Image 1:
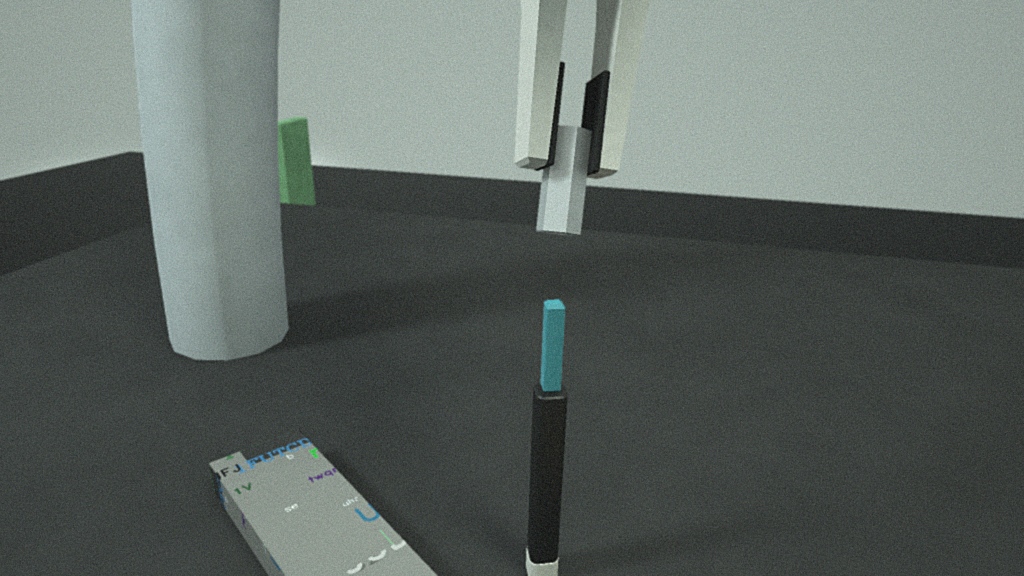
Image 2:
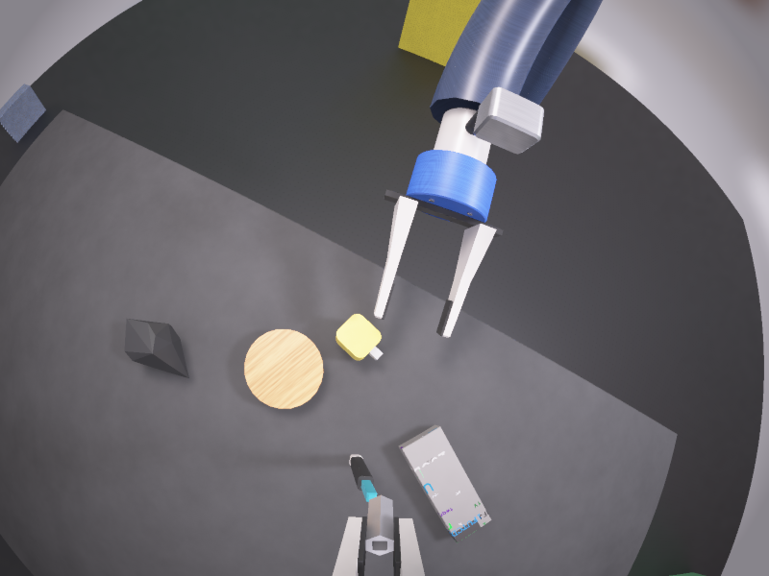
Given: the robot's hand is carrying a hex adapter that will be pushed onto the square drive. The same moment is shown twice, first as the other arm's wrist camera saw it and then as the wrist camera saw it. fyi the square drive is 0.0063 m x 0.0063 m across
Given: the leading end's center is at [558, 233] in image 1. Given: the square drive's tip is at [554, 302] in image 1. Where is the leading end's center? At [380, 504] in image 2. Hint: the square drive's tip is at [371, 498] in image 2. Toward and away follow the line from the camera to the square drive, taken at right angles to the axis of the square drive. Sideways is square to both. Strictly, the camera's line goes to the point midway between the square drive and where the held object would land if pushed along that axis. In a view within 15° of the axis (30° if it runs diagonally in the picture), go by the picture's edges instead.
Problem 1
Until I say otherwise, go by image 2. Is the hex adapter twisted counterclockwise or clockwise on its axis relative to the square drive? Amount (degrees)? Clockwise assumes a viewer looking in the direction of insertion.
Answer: 6 degrees counterclockwise

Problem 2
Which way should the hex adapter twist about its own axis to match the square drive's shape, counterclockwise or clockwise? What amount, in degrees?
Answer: 6 degrees clockwise

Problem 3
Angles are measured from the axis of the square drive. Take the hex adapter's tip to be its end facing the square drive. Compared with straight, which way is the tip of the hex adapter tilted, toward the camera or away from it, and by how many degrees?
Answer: Toward the camera, 14°

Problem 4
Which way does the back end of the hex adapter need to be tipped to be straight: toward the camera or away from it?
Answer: The back end needs to be tipped toward the camera.

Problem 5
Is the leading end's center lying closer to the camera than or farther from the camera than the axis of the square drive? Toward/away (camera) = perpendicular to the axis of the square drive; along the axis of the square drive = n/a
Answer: Closer

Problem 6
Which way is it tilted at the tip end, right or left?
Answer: right

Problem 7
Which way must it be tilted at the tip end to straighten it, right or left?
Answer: left

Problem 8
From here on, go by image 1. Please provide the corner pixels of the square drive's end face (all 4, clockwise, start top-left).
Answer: [545, 299], [560, 298], [563, 304], [548, 305]

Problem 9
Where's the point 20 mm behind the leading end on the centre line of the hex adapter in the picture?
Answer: [564, 171]

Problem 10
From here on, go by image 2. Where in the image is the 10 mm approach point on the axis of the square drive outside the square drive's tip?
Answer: [374, 503]

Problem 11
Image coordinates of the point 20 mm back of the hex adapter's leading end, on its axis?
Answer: [380, 528]

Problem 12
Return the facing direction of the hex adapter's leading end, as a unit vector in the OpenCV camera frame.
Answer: [0.02, 0.00, 1.00]

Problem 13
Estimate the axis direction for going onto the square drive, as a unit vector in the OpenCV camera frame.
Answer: [-0.15, 0.31, 0.94]

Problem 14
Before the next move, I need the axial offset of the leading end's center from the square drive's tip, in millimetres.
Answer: 25.9

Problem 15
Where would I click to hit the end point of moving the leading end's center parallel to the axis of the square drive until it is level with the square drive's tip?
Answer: [374, 491]

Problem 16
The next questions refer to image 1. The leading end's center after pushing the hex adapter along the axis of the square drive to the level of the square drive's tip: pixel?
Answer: [554, 307]

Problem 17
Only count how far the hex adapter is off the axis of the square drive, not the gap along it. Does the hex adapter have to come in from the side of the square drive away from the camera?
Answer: No

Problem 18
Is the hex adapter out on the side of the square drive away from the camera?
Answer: No
